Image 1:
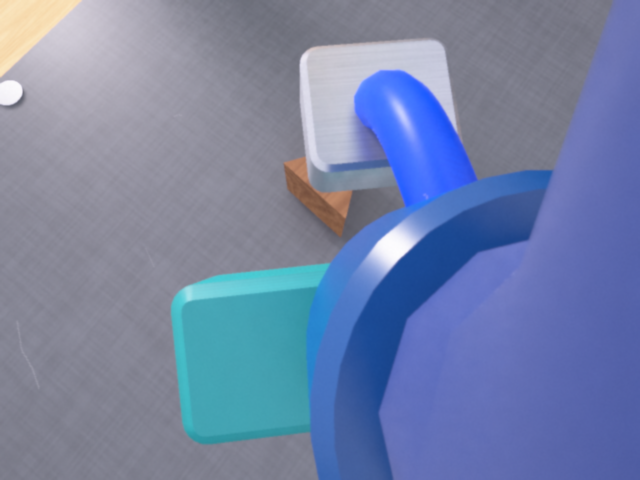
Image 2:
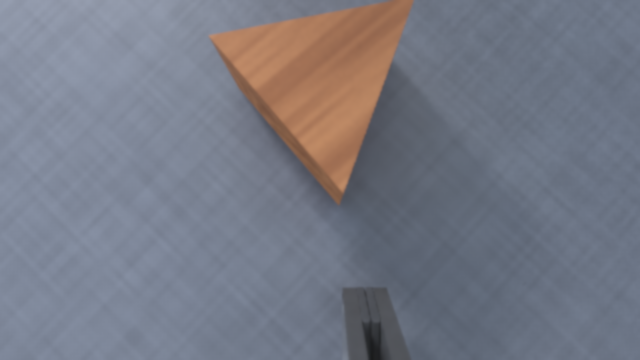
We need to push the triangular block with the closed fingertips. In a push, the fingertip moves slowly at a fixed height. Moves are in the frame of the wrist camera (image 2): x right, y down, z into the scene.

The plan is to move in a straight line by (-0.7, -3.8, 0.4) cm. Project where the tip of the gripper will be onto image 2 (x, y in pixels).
(337, 177)

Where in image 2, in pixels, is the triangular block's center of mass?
(322, 98)

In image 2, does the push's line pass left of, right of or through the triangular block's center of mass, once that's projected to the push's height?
Through it

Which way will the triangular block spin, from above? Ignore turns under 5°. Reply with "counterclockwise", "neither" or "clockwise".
neither
